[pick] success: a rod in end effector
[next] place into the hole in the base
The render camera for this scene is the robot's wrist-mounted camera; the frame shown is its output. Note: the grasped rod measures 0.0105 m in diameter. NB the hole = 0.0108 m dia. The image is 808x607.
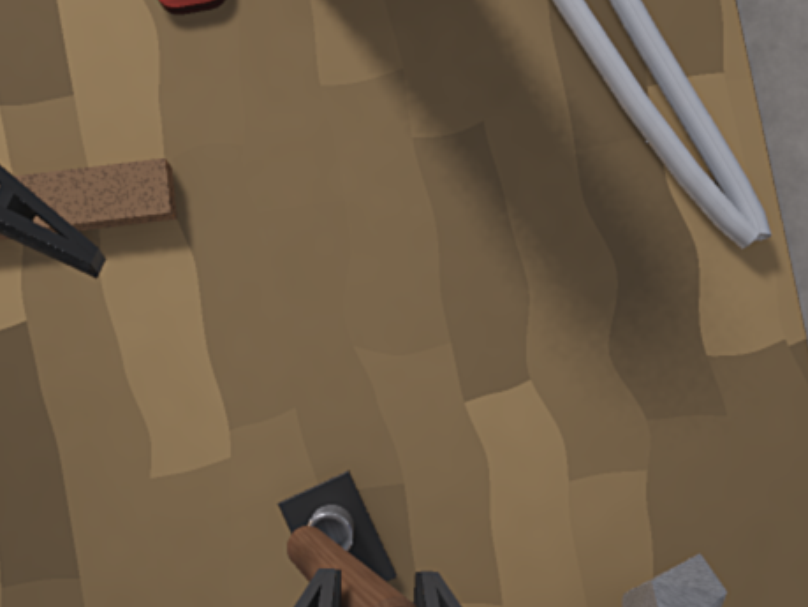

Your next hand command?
Tilt the rod's back end 21 degrees to the left, pivoting on its tip. Move the rod 5 mm to the right and 1 mm toward the bottom of the picture. Then guide it straight in.
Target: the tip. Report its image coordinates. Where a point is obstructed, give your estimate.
[305, 545]
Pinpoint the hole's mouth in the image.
[328, 536]
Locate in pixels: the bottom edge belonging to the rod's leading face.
[305, 560]
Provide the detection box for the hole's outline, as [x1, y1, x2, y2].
[309, 518, 347, 555]
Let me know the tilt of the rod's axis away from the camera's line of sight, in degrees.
20 degrees
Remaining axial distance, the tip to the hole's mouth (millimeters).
Unclear from nearly end-on: probably 10 to 27 mm. A side view would settle it.
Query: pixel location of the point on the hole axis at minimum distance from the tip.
[324, 550]
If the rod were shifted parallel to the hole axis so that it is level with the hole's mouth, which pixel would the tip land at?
[311, 532]
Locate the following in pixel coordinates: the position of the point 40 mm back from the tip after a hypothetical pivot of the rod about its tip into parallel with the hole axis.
[281, 597]
